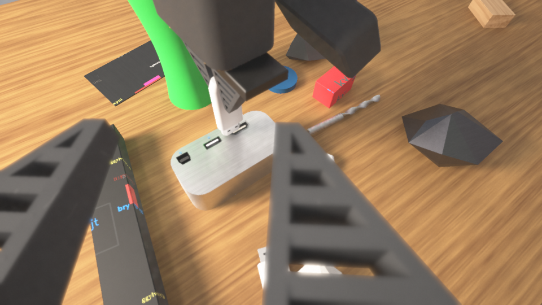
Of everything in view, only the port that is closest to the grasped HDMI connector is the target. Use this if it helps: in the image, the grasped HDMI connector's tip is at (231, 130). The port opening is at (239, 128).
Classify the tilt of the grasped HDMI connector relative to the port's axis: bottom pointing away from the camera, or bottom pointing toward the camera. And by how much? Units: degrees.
Toward, 2°

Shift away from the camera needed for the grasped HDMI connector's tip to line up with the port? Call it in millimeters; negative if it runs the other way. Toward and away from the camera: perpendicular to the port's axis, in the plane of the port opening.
+3.5

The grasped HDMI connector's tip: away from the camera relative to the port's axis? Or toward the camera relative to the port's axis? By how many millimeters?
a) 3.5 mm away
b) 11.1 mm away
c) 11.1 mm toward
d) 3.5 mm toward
d

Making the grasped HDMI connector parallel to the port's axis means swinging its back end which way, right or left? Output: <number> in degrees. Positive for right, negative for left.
+1

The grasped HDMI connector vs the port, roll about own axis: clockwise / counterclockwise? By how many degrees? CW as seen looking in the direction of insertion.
Counterclockwise, 1°

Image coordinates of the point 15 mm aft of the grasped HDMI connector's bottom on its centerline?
(229, 116)

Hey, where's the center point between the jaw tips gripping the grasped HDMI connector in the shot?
(225, 103)

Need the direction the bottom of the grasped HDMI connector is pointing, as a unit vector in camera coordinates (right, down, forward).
[-0.01, 0.56, 0.83]

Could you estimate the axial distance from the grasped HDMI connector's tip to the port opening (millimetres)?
2.9 mm

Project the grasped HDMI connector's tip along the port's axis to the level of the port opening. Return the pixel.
(231, 132)

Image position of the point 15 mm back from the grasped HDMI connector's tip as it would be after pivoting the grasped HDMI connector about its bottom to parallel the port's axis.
(229, 117)
